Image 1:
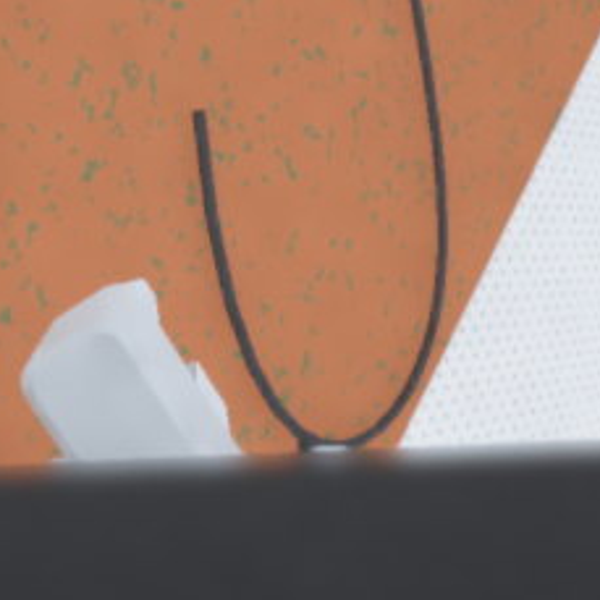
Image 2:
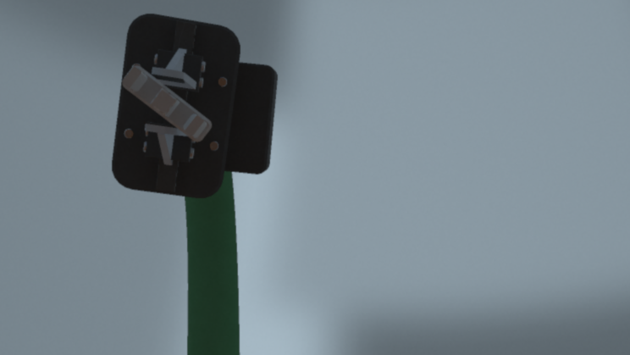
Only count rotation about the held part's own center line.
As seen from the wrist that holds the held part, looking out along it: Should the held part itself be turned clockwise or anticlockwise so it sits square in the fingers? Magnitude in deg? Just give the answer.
30 degrees clockwise
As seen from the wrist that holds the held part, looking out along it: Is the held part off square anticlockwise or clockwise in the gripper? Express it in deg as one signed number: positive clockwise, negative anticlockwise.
-30
